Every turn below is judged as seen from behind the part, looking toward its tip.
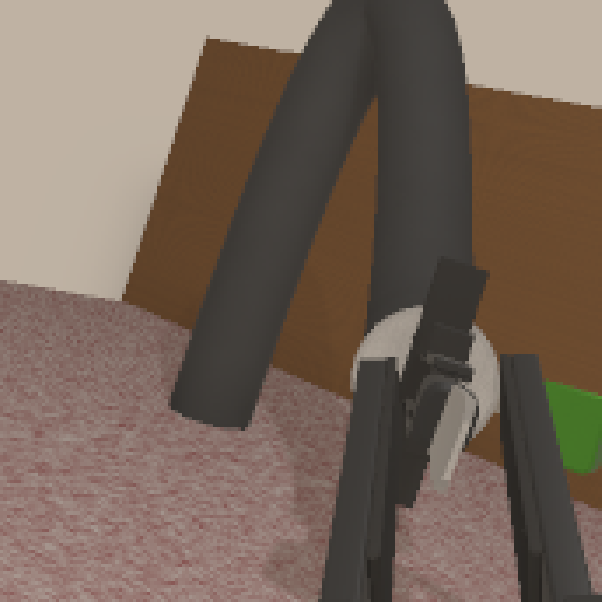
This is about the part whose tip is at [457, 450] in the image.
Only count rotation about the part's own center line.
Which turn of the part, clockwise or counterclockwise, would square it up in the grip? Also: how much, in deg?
2° clockwise
